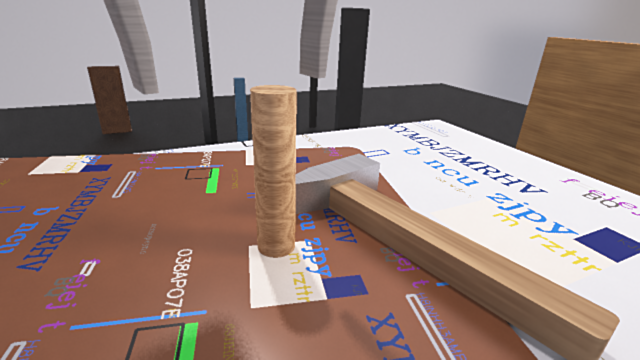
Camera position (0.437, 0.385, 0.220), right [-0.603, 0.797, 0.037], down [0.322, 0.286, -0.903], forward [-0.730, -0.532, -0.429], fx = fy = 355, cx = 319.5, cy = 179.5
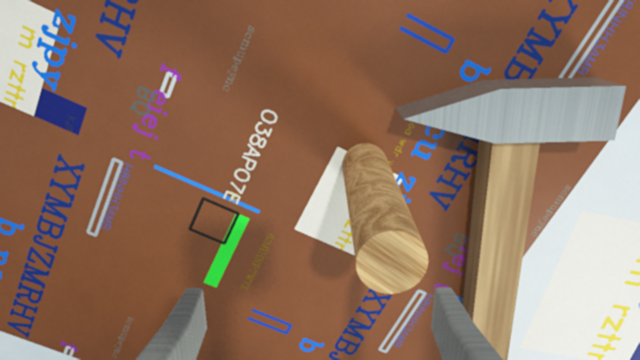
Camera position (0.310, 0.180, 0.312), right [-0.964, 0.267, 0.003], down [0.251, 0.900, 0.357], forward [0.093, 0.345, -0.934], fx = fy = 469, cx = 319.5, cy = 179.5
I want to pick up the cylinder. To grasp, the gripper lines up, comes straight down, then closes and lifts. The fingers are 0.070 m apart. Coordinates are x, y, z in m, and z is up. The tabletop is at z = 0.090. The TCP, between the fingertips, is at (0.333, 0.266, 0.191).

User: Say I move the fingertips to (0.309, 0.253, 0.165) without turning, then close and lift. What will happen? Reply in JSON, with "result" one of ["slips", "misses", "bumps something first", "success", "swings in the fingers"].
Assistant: {"result": "success"}
